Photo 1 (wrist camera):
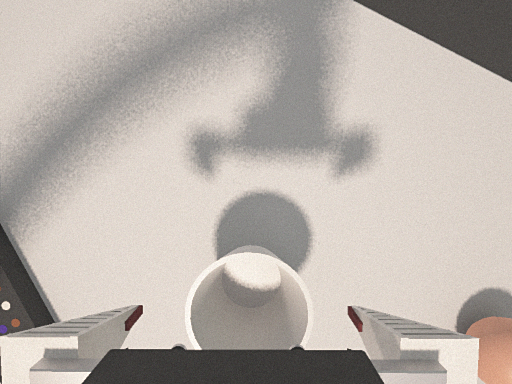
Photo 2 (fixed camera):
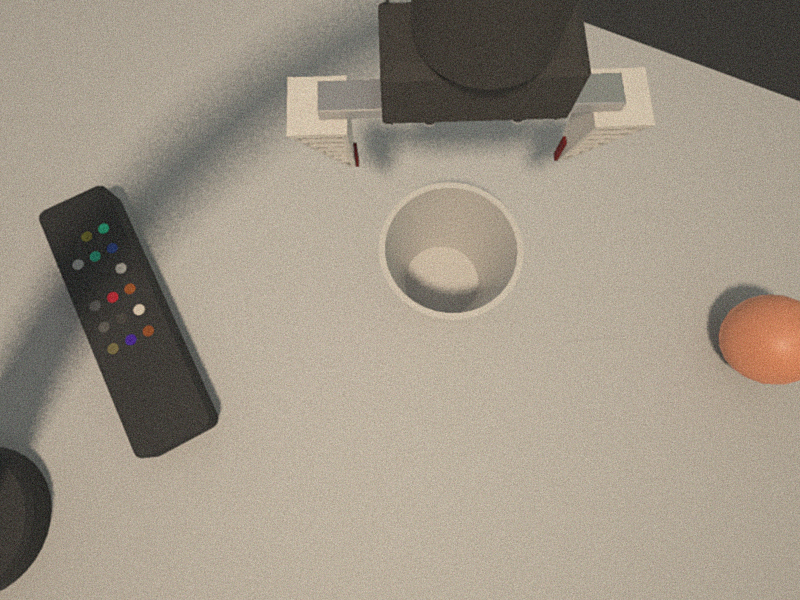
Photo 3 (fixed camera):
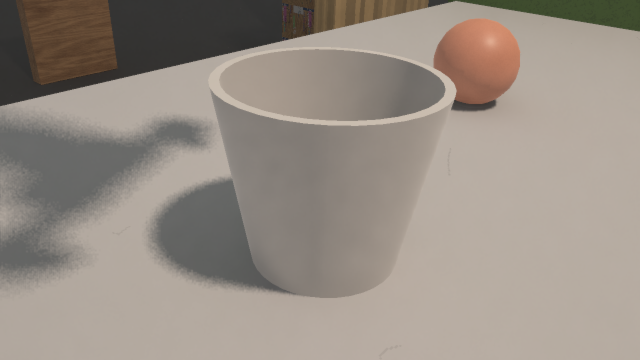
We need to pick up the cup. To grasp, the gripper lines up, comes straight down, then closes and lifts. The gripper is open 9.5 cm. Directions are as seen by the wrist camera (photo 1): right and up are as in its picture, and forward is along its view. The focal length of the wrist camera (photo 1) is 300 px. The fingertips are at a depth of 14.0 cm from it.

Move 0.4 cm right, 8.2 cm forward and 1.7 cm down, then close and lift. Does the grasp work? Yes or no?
Yes

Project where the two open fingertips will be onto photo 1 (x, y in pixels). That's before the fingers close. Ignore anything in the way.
(190, 288) and (318, 289)

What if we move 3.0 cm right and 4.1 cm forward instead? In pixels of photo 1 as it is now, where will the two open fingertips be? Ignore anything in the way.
(219, 282) and (377, 283)

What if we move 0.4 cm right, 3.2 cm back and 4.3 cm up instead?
(121, 225) and (385, 225)

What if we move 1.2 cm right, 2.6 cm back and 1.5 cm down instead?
(149, 373) and (399, 374)

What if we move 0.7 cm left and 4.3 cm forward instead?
(158, 281) and (314, 282)
